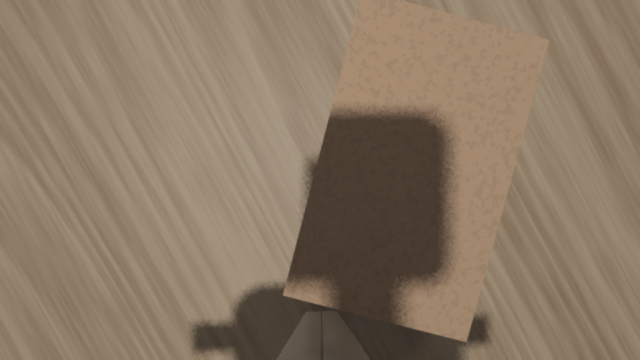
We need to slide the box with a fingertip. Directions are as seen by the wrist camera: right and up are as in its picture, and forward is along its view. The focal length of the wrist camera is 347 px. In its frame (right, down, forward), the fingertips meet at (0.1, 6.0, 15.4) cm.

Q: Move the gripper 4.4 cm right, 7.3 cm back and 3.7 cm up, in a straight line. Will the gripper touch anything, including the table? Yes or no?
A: Yes
